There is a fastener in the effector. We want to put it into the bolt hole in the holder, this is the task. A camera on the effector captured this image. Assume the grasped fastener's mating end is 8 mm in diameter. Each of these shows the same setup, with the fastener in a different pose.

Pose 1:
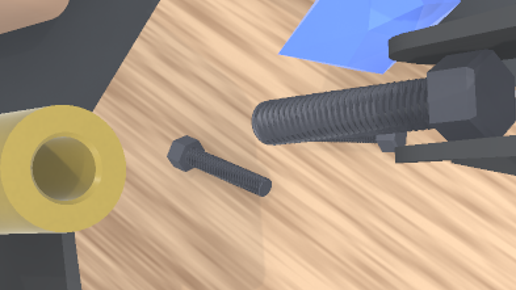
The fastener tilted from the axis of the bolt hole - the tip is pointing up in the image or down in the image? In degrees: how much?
0°
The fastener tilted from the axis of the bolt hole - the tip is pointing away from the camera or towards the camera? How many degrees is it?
away, 2°

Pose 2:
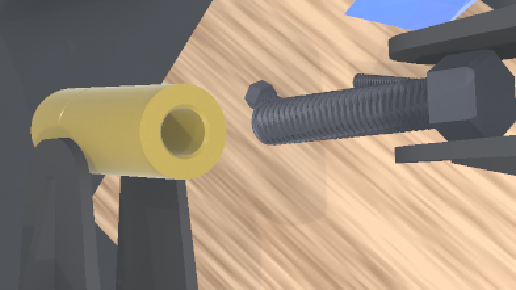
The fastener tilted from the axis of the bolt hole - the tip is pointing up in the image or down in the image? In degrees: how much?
down, 5°
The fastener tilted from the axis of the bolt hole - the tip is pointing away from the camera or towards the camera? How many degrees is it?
towards, 2°

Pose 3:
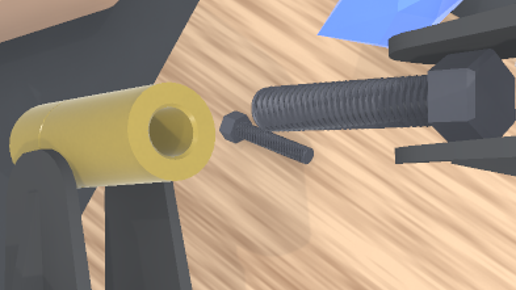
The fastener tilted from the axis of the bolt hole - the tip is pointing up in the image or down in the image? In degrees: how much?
up, 3°
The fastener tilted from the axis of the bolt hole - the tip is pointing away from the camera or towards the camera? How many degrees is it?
away, 1°

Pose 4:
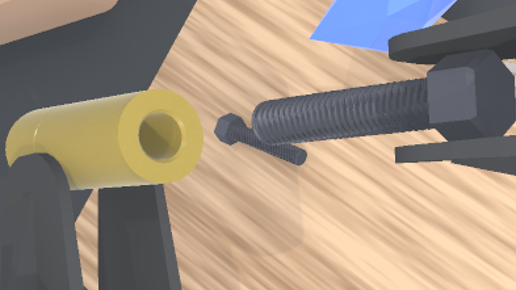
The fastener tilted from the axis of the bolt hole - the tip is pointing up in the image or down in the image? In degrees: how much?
0°
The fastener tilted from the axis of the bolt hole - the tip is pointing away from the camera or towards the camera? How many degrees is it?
0°

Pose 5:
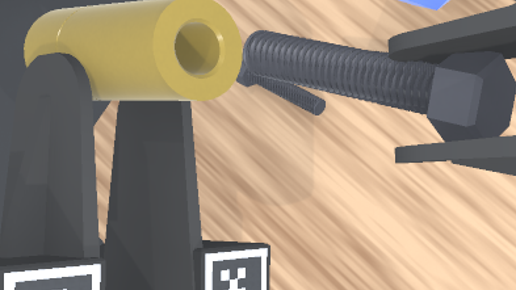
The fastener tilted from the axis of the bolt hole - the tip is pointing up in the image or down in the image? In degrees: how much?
up, 11°
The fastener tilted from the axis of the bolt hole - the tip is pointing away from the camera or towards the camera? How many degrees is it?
towards, 3°

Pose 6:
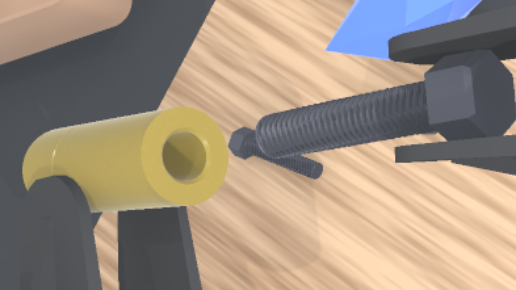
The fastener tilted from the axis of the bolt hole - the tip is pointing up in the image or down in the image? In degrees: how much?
down, 2°
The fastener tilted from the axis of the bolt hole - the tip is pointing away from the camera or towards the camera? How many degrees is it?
away, 1°

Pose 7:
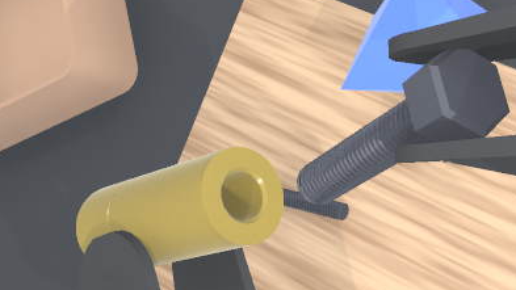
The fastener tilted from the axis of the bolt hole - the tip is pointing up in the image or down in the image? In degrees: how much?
down, 10°
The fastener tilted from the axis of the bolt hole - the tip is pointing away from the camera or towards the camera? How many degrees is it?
away, 14°
